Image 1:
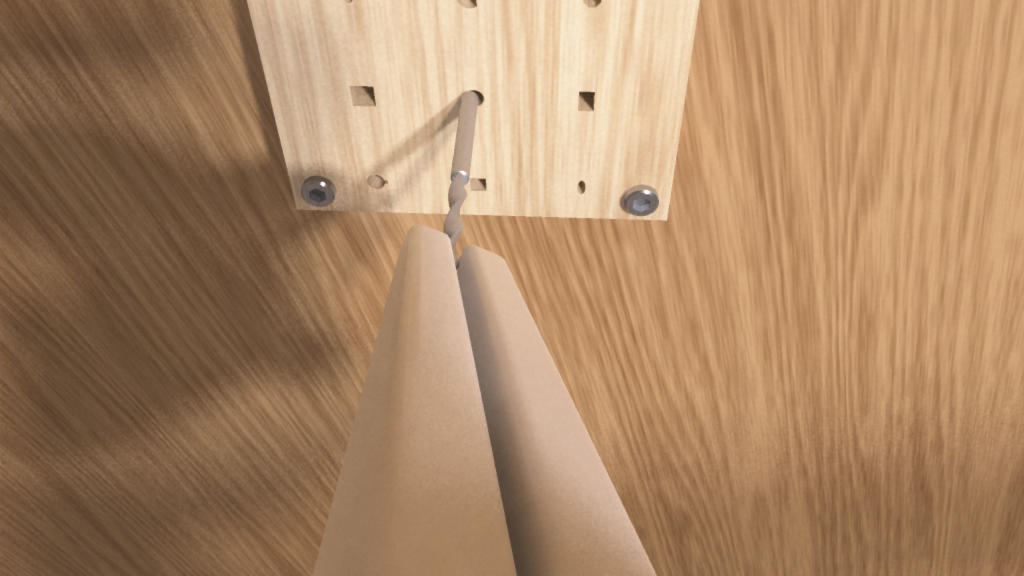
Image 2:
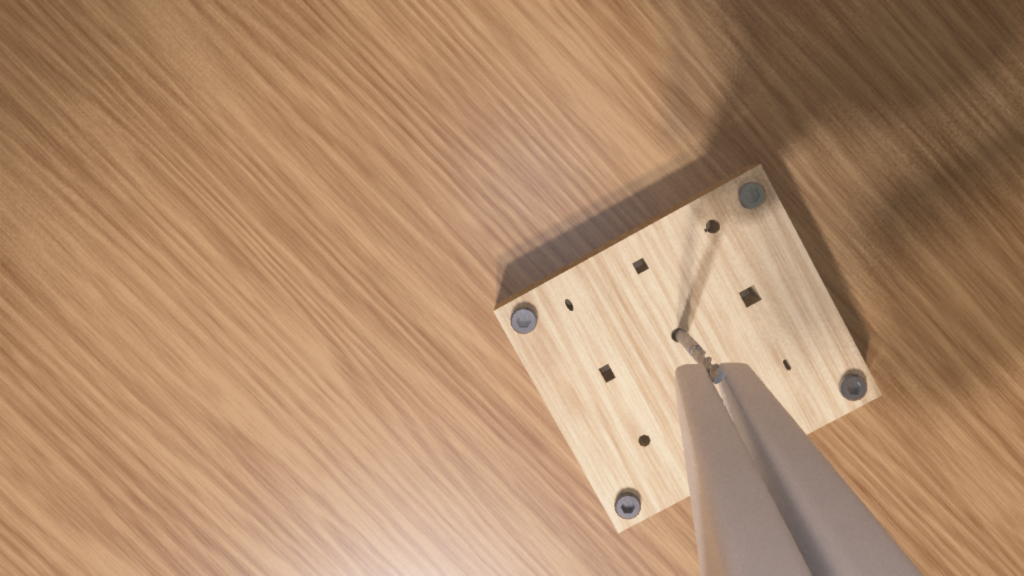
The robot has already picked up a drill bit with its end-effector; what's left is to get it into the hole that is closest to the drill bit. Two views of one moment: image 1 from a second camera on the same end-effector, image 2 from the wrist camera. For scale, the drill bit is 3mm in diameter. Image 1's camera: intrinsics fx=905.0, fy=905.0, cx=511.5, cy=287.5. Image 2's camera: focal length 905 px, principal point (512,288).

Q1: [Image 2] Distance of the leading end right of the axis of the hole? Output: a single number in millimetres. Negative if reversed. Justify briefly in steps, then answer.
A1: Leading end at (681,335), hole at (678,335)
Gap along the axis ≈ 0.2 mm
Pushed straight in, it lands at (681,335)
Its miss has a component of 3.2 px right
Scale that way ≈ 4.1 px/mm
Offset = 3.2 / 4.1 = 0.8 mm
Answer: 0.8
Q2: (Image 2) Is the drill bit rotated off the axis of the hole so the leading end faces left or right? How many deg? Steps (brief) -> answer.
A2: Leading end at (681,335)
50 mm back along its center line: (719,377)
If it were straight, that would be at (724,377)
The difference has a component of 4.9 px left
At about 5.3 px/mm, that's 4.9 / 5.3 = 0.9 mm
Its rear end leans asin(0.9 / 50) = 1° that way, so its leading end points right
Answer: Right, 1°
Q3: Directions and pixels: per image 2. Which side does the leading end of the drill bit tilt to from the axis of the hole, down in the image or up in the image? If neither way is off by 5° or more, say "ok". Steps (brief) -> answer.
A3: Leading end at (681,335)
50 mm back along its center line: (719,377)
If it were straight, that would be at (724,377)
The difference has a component of 0.2 px up in the image
At about 5.18 px/mm, that's 0.2 / 5.18 = 0.0 mm
Its rear end leans asin(0.0 / 50) = 0° that way
Answer: ok
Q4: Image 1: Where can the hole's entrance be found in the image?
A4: (474,98)
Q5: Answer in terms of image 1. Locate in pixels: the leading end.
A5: (470,97)
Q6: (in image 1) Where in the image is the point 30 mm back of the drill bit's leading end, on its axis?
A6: (455,210)
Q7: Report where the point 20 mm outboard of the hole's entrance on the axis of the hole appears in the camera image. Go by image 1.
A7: (463,169)
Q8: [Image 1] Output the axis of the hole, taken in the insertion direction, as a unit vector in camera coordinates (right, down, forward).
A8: [0.06, -0.72, 0.70]
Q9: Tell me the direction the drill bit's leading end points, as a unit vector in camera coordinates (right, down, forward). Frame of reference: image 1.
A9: [0.04, -0.72, 0.69]
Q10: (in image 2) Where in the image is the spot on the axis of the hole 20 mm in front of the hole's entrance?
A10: (692,349)
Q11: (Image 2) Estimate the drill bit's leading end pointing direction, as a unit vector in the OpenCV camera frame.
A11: [0.04, -0.11, 0.99]
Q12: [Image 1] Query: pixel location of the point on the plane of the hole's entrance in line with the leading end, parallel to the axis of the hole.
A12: (470,96)
